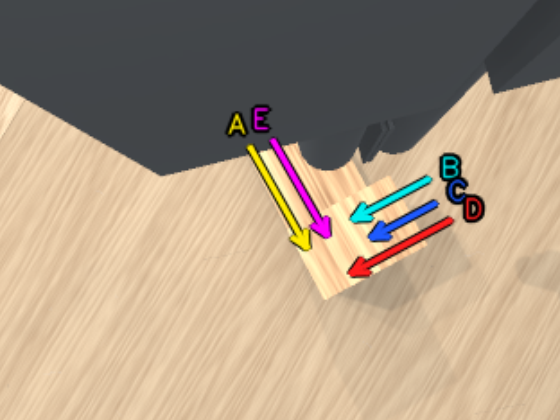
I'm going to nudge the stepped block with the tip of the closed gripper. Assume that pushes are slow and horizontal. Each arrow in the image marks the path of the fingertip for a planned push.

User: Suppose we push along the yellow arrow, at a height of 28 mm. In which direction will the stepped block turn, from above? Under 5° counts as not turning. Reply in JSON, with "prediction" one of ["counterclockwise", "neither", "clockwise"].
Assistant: {"prediction": "counterclockwise"}
